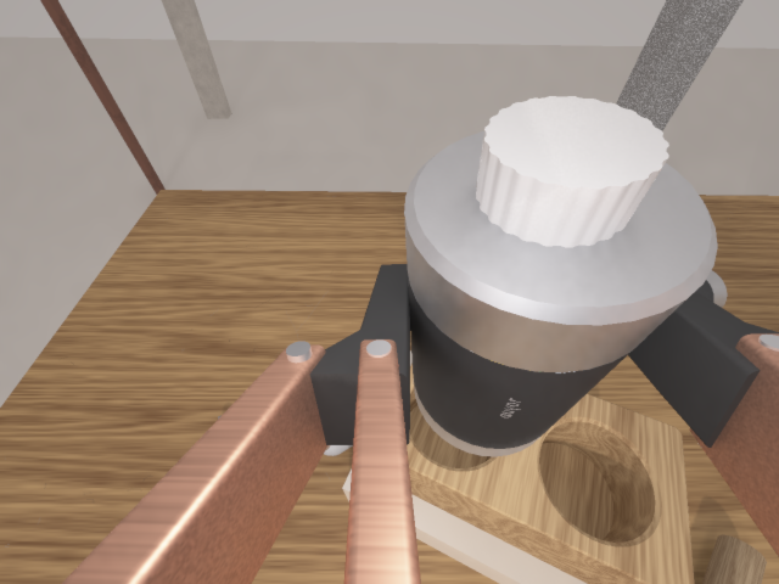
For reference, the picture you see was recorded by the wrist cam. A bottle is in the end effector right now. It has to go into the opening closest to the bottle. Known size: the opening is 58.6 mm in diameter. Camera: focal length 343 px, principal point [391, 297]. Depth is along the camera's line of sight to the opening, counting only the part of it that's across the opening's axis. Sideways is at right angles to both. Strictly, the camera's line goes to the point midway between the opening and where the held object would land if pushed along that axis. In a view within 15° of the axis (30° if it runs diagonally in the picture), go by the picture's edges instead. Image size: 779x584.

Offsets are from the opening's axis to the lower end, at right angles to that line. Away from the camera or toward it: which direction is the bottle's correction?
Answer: Away from the camera.

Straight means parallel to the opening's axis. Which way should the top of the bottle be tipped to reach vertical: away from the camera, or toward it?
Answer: away

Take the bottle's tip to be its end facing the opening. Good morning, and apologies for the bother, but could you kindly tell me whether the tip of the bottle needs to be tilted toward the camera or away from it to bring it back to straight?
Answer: Toward

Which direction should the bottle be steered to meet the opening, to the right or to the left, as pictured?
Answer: It should be steered to the left.

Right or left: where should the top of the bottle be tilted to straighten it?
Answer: right
